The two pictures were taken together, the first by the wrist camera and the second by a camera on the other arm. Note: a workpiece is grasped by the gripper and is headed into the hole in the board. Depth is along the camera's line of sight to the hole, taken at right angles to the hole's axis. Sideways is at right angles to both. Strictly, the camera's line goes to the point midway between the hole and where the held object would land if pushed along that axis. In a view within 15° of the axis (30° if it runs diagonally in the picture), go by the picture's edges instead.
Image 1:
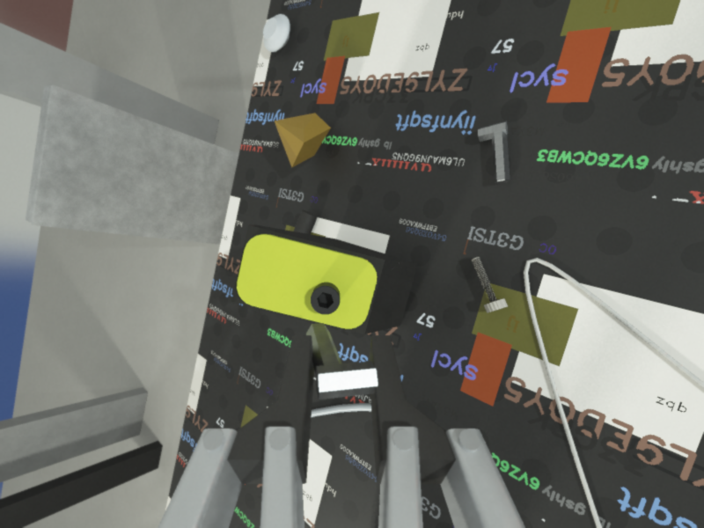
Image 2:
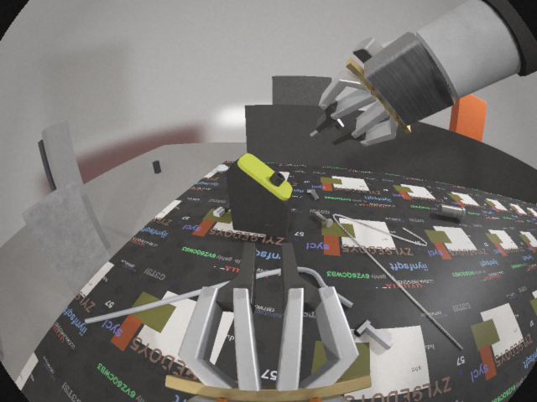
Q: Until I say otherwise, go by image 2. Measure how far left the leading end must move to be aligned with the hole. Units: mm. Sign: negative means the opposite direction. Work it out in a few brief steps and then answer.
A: Leading end at [312, 137], hole at [280, 175]
Gap along the axis ≈ 59.6 mm
Pushed straight in, it lands at [280, 174]
Its miss has a component of 0.7 px left
Scale that way ≈ 0.83 px/mm
Offset = 0.7 / 0.83 = 0.8 mm
Answer: -0.8

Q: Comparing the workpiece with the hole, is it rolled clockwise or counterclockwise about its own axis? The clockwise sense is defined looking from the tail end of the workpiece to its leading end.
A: Counterclockwise

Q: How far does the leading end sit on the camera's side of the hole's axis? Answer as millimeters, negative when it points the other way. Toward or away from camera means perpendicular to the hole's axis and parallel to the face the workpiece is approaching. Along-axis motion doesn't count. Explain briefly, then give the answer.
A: Image 2: leading end at [312, 137], hole at [280, 175]
Image 1: leading end at [317, 332], hole at [325, 300]
Let g be the gap along the axis, d the offset away from image 2's camera, and s the offset to the right in image 2
s ≈ -0.8 mm
In image 2 it looks 55.7 mm out along the axis: 0.92 g + 0.39 d = 55.7
In image 1 it looks 11.8 mm out along the axis: 0.24 g - 0.96 d + 0.14 s = 11.8
Solving: g = 59.5 mm, d = 2.5 mm
Answer: -2.5

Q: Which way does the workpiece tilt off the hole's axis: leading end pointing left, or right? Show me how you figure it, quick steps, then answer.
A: Leading end at [312, 137]
10 mm back along its center line: [319, 131]
If it were straight, that would be at [317, 130]
The difference has a component of 2.0 px right
At about 0.92 px/mm, that's 2.0 / 0.92 = 2.2 mm
Its tail end leans asin(2.2 / 10) = 13° that way, so its leading end points left
Answer: Left
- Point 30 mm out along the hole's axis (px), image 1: [322, 316]
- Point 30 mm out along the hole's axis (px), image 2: [295, 157]
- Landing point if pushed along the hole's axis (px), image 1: [325, 295]

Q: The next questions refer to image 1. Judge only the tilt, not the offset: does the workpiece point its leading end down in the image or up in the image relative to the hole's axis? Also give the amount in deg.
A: 5° up

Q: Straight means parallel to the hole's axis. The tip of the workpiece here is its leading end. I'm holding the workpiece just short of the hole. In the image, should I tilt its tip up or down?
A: Down
